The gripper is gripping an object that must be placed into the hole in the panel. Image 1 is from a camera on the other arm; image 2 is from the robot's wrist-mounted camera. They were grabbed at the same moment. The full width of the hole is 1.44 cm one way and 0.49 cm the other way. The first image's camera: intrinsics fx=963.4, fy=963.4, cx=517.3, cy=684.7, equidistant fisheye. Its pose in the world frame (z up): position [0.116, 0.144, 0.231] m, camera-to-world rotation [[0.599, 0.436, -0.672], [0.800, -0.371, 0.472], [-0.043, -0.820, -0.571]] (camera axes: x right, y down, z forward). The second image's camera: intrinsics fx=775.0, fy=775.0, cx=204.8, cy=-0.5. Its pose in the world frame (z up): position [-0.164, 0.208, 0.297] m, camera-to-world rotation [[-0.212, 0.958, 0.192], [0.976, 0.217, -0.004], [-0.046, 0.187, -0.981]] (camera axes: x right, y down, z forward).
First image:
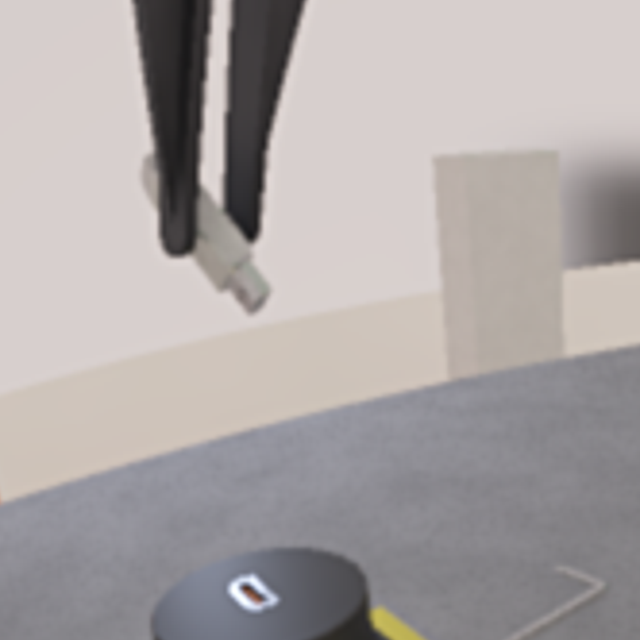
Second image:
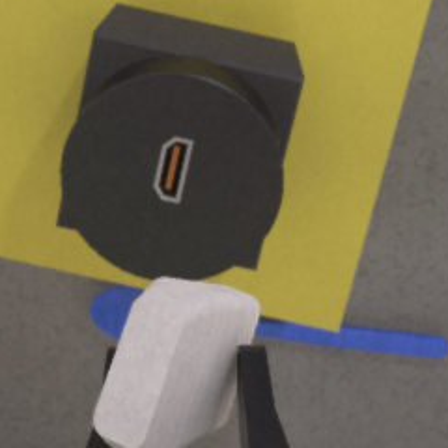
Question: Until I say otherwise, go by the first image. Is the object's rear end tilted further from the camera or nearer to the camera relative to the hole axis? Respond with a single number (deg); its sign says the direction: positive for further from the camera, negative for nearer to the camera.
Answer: +22
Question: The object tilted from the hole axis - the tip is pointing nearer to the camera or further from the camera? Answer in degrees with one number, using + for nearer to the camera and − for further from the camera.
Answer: +22
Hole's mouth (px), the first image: (251, 593)
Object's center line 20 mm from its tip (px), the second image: (199, 358)
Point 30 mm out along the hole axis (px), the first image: (229, 481)
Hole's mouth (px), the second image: (172, 169)
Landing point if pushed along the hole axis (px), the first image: (301, 569)
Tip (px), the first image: (260, 305)
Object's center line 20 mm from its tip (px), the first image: (209, 238)
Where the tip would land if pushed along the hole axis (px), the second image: (236, 172)
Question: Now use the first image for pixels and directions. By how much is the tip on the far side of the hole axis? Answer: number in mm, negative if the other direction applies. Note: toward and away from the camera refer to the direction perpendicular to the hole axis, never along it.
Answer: +7.7
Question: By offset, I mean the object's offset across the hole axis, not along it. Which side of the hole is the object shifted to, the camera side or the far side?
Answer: The far side, 7.7 mm.
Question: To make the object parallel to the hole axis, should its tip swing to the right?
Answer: No
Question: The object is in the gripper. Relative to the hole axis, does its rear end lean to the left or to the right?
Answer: Left
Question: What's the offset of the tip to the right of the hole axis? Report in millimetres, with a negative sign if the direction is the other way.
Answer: +13.4
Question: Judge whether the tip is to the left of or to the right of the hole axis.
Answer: Right
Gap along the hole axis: 68.3 mm
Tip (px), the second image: (233, 351)
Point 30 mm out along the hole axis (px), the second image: (159, 228)
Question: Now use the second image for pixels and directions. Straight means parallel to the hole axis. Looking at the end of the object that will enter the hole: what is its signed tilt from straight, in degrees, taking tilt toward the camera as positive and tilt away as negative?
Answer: -31°
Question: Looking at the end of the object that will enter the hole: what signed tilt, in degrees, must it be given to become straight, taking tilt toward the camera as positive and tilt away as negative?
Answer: 31°
